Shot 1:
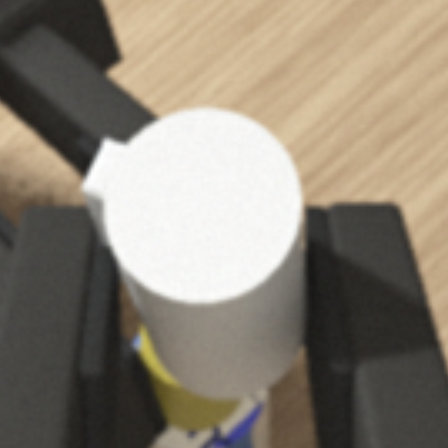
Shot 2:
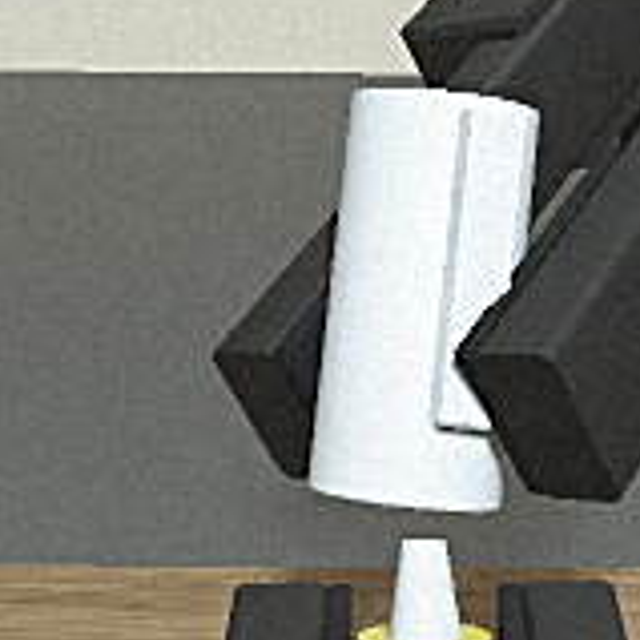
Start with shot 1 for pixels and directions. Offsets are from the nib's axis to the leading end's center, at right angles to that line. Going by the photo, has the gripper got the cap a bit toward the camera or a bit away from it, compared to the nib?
A bit toward the camera, 3.0 mm.
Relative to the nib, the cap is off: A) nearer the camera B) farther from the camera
A
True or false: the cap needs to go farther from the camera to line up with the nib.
True
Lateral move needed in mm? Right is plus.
-4.5 mm
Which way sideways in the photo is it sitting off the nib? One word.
right
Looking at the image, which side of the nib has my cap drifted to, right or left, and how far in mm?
Right, 4.5 mm
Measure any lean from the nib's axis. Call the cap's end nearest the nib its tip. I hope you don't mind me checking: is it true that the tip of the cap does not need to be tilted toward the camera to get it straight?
No
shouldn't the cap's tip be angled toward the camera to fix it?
yes
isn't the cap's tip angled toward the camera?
no
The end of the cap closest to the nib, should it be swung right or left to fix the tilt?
It should be swung left.
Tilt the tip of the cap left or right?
Left
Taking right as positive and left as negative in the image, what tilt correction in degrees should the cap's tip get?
-3°
